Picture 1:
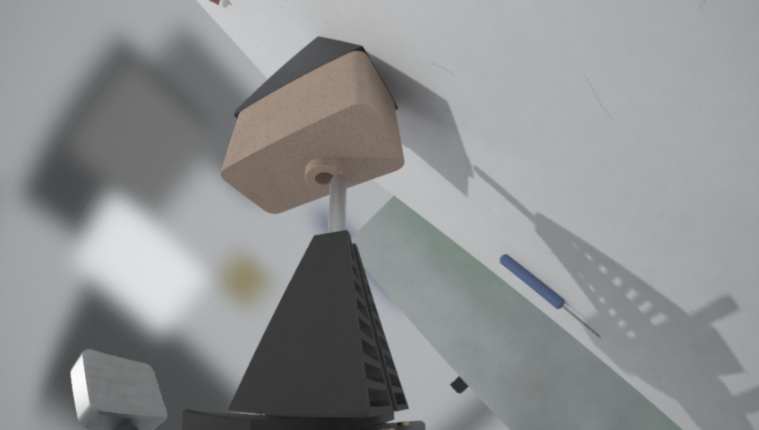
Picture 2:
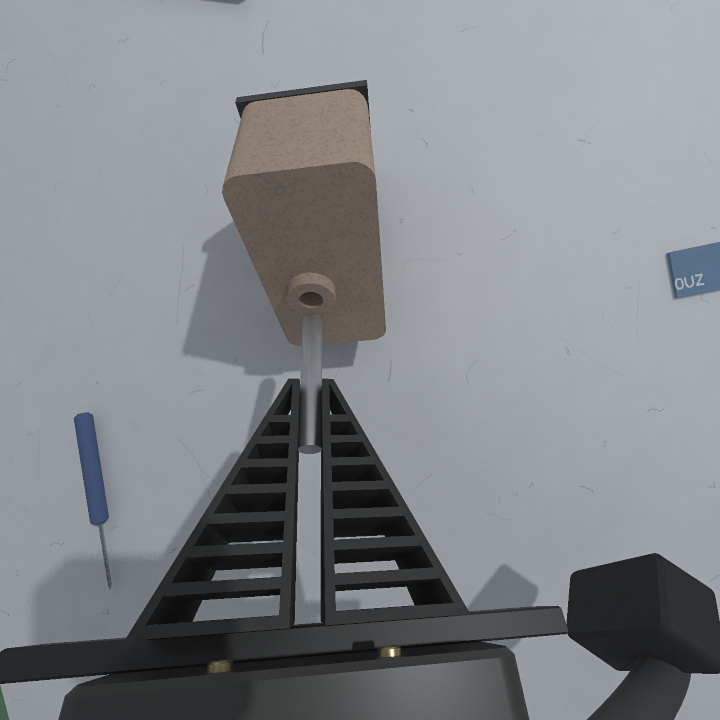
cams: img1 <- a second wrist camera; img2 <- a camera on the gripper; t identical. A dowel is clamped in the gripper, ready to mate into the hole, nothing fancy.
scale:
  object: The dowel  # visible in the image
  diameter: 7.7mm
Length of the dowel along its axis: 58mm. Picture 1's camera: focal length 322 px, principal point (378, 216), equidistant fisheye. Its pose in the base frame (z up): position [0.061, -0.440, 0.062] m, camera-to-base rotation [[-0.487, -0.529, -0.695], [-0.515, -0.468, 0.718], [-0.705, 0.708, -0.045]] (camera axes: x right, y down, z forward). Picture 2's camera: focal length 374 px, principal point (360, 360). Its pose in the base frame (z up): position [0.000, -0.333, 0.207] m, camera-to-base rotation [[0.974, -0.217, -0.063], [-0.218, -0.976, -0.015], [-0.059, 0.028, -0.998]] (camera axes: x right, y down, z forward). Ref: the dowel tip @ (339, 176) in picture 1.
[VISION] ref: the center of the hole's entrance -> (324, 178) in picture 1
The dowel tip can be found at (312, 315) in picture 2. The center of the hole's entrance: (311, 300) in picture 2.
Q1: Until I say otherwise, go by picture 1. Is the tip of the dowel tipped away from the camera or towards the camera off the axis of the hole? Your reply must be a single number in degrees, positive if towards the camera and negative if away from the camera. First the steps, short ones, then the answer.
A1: If it were straight, the dowel would be seen about 50° from end-on
It's seen about 50° from end-on
Its back end leans 50 - 50 = 0°
Final answer: 0

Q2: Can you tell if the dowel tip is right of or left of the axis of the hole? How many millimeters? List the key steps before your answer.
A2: Tip at (339, 176), hole at (324, 178)
Gap along the axis ≈ 1.2 mm
Pushed straight in, it lands at (339, 174)
Its miss has a component of 14.4 px right
Scale that way ≈ 2.07 px/mm
Offset = 14.4 / 2.07 = 7.0 mm
Final answer: 7.0 mm right

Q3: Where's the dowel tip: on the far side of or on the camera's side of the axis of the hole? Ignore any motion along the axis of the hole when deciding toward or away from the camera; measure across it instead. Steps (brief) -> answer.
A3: Picture 1: tip at (339, 176), hole at (324, 178)
Picture 2: tip at (312, 315), hole at (311, 300)
Let g be the gap along the axis, d the offset away from picture 1's camera, and s the offset to the right in picture 1
s ≈ 6.9 mm
In picture 1 it looks -1.1 mm out along the axis: 0.77 g + 0.64 d - 0.02 s = -1.1
In picture 2 it looks 0.7 mm across the axis (right is positive): -0.95 d - 0.31 s = 0.7
Solving: g = 1.2 mm, d = -3.0 mm
Final answer: camera's side

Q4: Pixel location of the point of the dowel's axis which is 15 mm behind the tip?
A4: (337, 202)

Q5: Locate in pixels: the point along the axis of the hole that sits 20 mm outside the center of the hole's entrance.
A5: (323, 213)

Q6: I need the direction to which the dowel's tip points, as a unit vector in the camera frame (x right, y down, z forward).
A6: [-0.03, -0.84, 0.54]

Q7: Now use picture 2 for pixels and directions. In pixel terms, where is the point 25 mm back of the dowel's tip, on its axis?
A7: (311, 365)

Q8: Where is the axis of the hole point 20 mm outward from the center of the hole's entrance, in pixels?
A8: (309, 341)

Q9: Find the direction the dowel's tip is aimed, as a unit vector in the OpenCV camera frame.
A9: [-0.06, -0.82, 0.58]

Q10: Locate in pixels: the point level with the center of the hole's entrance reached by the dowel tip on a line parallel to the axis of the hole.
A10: (312, 312)

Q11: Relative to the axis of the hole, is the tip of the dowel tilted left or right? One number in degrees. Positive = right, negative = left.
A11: -1
